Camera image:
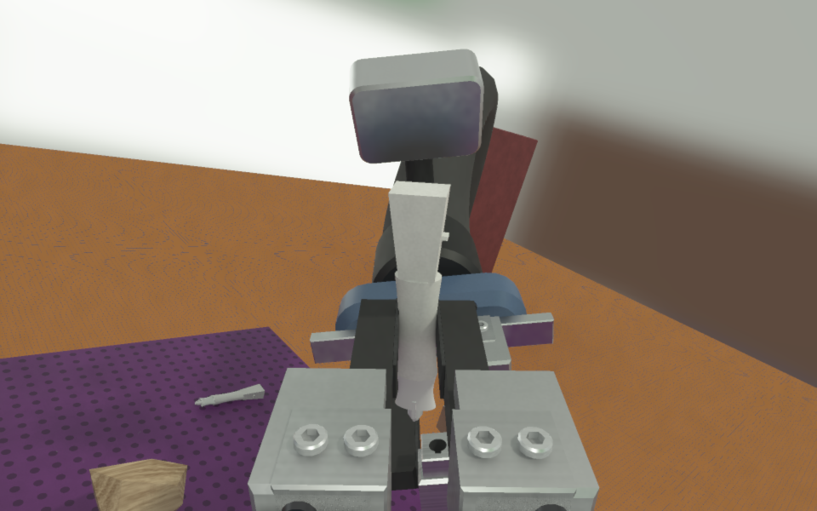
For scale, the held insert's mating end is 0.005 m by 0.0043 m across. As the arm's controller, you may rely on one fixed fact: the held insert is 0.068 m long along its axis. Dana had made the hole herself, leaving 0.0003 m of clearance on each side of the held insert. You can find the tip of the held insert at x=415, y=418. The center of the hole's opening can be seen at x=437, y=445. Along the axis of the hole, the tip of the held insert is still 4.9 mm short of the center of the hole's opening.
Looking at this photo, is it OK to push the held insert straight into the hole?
Not yet. Tilt the held insert's tail end 6° to the left and 4° further from the camera, pivoting on its leading end. Turn it 10° anticlockwise, as seen from its tail end. Move the held insert 5.5 mm to the right and 6.3 mm nearer to the camera. Then guide it straight in.
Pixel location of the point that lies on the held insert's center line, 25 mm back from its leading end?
x=416, y=345
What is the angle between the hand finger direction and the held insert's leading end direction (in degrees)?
90
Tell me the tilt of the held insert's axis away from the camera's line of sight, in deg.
47
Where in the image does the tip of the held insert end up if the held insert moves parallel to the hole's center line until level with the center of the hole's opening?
x=416, y=431
